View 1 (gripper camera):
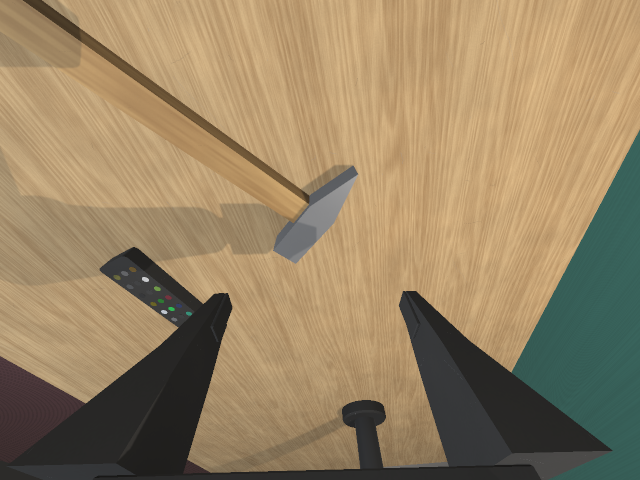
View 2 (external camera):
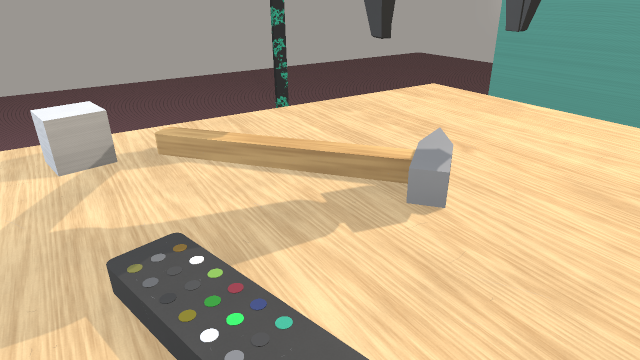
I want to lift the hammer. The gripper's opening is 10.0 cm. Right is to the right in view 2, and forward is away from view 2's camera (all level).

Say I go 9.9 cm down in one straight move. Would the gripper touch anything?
No
